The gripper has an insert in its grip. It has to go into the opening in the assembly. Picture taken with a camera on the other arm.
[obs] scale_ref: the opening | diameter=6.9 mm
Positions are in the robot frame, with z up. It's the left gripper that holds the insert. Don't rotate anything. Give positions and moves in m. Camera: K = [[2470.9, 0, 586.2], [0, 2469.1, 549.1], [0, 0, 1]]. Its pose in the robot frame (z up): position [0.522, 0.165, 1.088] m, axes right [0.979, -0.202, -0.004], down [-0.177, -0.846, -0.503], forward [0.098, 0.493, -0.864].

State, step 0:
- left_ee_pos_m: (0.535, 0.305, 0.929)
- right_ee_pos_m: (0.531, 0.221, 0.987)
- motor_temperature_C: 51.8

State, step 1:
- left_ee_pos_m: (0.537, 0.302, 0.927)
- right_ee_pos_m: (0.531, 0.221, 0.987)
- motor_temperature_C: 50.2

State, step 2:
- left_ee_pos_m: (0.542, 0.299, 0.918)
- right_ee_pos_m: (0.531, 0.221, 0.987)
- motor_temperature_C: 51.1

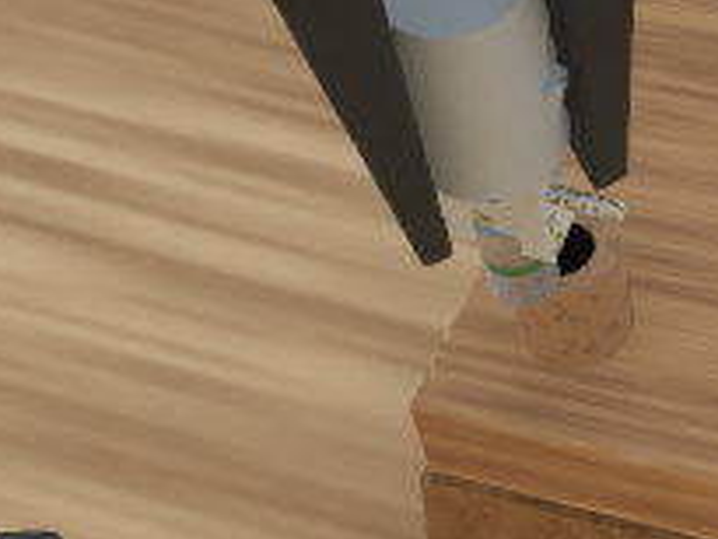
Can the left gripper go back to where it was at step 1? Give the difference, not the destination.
(-0.005, 0.003, 0.009)
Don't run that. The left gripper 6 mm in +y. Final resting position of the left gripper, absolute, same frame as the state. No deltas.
(0.542, 0.305, 0.918)
